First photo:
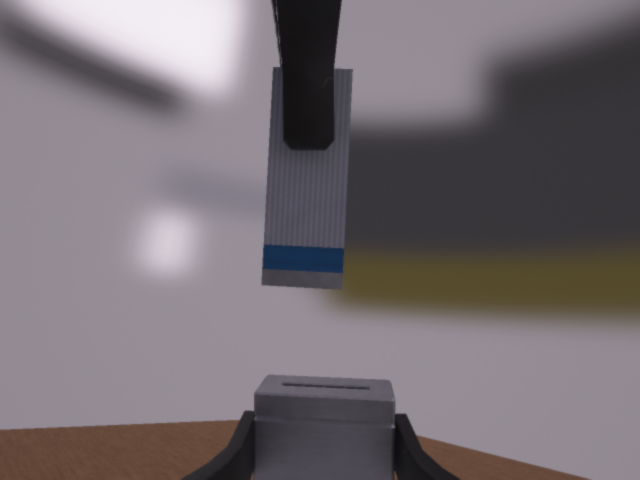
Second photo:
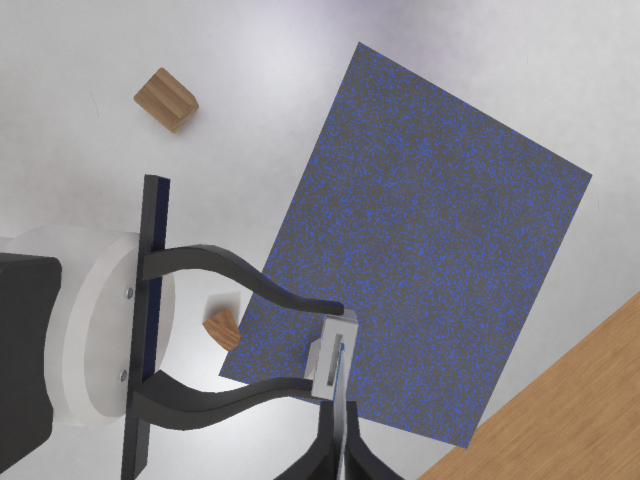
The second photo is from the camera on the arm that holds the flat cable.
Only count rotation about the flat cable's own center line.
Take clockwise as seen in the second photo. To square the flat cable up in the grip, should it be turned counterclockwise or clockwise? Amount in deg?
Counterclockwise, 8.9°

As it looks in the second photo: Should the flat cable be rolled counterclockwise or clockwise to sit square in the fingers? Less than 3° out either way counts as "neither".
Counterclockwise
